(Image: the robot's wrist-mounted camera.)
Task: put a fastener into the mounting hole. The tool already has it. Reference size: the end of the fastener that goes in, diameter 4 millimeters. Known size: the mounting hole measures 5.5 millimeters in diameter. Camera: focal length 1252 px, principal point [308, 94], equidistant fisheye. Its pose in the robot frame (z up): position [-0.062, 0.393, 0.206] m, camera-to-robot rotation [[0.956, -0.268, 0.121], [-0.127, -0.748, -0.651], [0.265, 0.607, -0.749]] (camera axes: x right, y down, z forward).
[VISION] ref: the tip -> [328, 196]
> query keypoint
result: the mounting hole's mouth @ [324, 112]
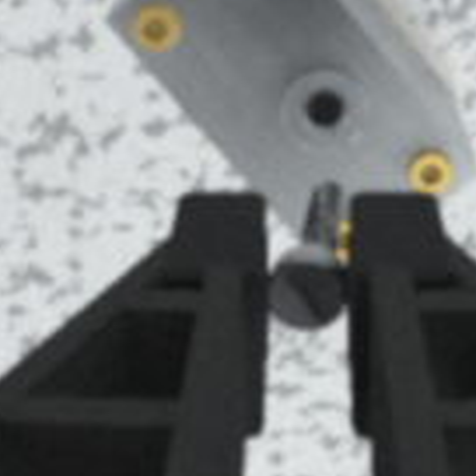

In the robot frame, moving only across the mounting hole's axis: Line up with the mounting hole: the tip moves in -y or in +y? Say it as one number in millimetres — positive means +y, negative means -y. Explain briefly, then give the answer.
Move right ≈ -0.1 mm, along [0.96, -0.09, 0.25]
Move away from the camera ≈ 1.9 mm, along [-0.18, -0.92, 0.34]
y: -0.1 × -0.09 + 1.9 × -0.92 = -1.7 mm
Answer: -1.7

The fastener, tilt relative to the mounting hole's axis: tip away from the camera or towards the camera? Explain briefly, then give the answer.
Tip at [328, 196]
30 mm back along its center line: [308, 286]
If it were straight, that would be at [333, 322]
The difference has a component of 35.4 px towards the camera
At about 9.29 px/mm, that's 35.4 / 9.29 = 3.8 mm
Its rear end leans asin(3.8 / 30) = 7° that way, so its tip points away from the camera
Answer: away

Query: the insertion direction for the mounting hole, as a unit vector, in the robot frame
[0.20, -0.37, -0.91]

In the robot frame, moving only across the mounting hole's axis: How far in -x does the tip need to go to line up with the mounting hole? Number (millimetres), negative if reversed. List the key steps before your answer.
Move right ≈ -0.1 mm, along [0.96, -0.09, 0.25]
Move away from the camera ≈ 1.9 mm, along [-0.18, -0.92, 0.34]
x: -0.1 × 0.96 + 1.9 × -0.18 = -0.4 mm
Answer: 0.4

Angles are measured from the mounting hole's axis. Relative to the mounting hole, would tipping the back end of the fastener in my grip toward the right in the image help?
Yes

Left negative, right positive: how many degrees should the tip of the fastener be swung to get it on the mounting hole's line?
-4°

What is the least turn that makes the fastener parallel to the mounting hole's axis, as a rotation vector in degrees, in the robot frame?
[8, 3, 0]

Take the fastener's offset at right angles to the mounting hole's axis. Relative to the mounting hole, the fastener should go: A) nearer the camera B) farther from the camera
B

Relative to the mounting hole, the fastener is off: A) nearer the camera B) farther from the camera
A

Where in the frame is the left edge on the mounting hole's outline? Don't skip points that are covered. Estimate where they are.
[305, 113]

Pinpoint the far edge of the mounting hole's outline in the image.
[325, 130]

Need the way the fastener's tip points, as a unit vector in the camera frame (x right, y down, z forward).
[0.08, -0.20, 0.98]

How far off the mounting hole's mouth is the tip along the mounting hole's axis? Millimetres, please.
34.3 mm

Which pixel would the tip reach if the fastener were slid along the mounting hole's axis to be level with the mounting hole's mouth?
[325, 99]
